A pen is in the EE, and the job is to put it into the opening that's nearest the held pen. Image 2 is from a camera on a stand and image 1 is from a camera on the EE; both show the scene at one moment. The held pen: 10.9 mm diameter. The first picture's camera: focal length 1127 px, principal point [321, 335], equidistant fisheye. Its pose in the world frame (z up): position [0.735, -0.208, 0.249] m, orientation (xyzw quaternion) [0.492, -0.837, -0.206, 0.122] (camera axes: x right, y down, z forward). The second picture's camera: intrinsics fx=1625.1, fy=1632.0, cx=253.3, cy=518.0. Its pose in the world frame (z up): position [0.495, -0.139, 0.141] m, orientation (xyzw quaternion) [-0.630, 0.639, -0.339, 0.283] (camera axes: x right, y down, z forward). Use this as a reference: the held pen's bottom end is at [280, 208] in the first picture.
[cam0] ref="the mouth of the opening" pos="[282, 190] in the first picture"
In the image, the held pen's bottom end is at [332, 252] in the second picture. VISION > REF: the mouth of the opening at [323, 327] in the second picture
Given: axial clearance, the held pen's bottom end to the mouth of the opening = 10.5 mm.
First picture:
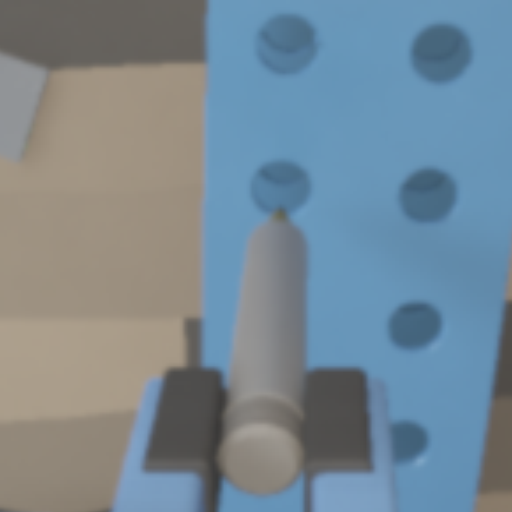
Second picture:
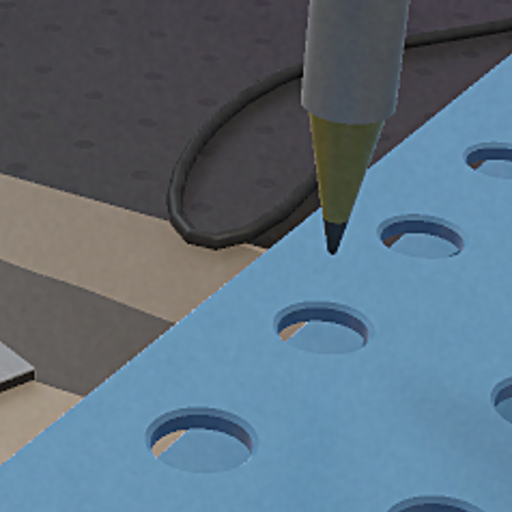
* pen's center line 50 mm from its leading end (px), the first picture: [271, 329]
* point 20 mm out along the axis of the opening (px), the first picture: [279, 227]
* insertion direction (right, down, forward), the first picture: [0.00, -0.47, 0.89]
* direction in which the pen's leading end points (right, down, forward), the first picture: [0.00, -0.47, 0.88]
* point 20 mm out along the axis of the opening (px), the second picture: [339, 180]
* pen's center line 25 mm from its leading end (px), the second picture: [353, 53]
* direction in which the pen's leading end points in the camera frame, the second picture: [-0.07, 0.79, 0.61]
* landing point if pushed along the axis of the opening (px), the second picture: [324, 327]
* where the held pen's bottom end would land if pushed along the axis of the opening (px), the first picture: [282, 189]
